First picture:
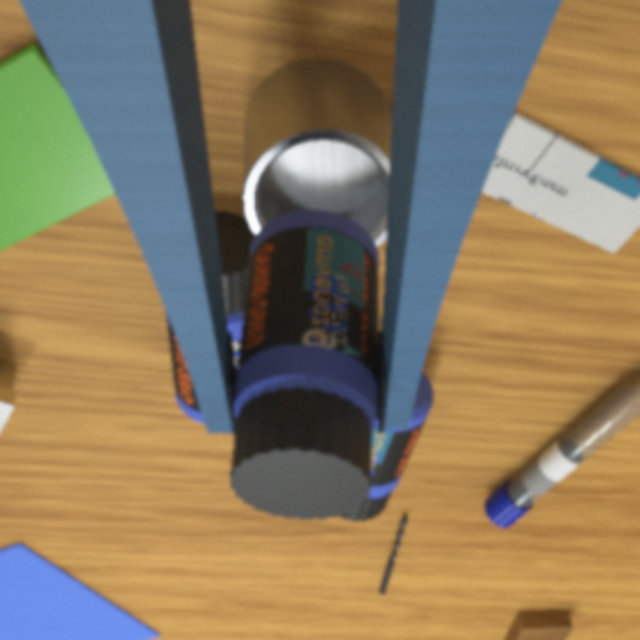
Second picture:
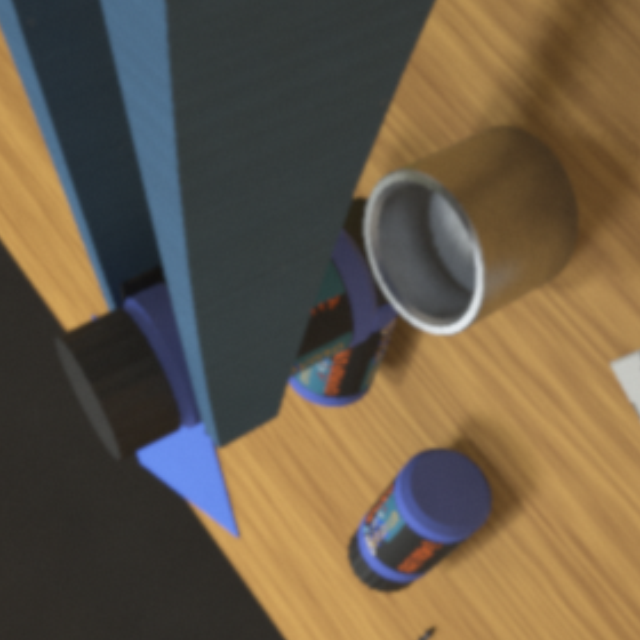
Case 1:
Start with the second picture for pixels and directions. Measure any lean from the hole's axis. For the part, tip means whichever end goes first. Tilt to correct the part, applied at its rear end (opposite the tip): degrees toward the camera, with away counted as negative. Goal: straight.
8.3°
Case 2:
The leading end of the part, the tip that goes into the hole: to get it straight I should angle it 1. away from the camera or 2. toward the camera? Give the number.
1
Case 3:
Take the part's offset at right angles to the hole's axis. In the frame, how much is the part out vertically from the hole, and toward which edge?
3.4 mm, toward the top edge
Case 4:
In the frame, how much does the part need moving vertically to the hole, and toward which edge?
3.4 mm, toward the bottom edge
